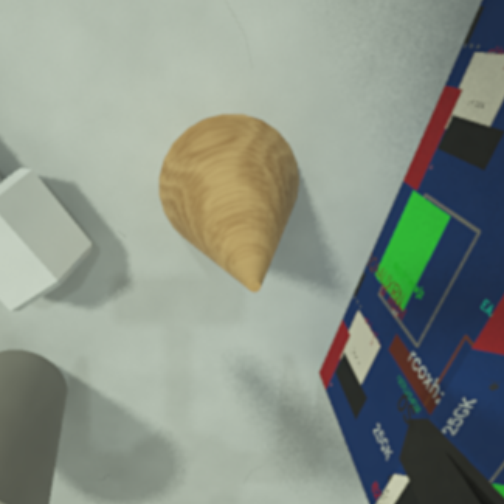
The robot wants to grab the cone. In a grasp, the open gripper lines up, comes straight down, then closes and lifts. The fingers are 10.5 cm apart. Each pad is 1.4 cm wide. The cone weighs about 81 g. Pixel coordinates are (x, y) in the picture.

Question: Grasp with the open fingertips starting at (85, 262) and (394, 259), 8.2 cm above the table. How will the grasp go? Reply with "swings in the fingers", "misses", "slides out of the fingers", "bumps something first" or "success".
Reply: success
